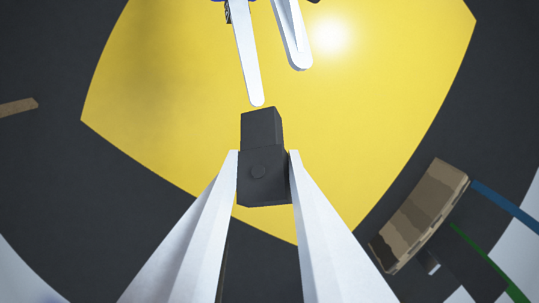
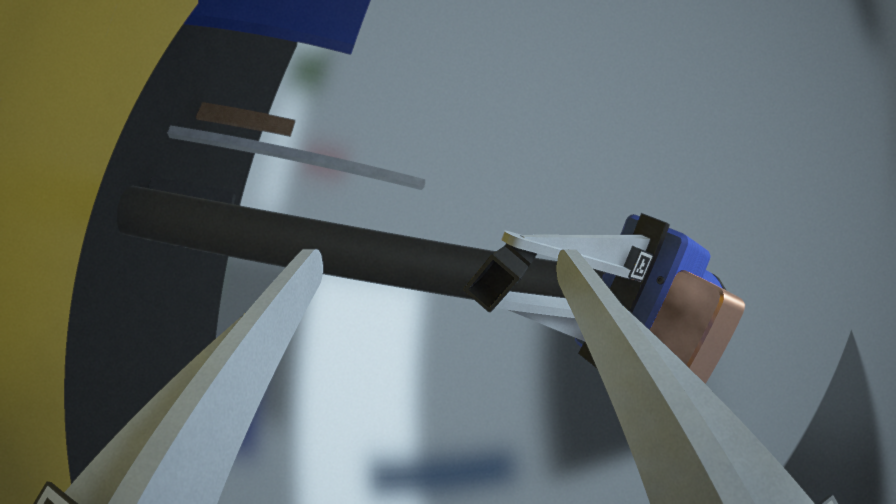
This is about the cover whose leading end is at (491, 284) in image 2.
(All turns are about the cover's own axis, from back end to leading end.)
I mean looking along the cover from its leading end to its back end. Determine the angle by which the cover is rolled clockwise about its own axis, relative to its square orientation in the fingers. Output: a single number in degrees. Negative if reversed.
+18
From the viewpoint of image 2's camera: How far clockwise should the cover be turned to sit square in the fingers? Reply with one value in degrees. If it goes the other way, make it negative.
-18
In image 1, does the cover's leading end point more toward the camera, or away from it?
away
